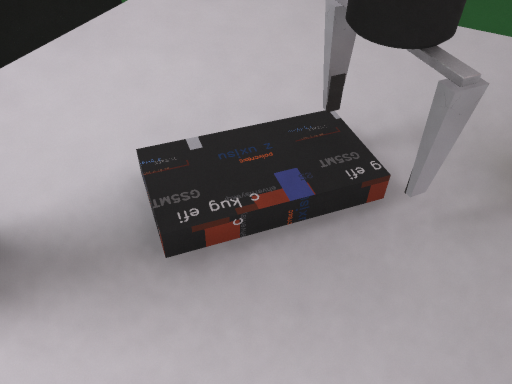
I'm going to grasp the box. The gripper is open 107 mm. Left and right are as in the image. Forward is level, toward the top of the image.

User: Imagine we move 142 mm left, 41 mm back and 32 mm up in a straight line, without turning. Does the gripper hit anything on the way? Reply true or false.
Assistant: false
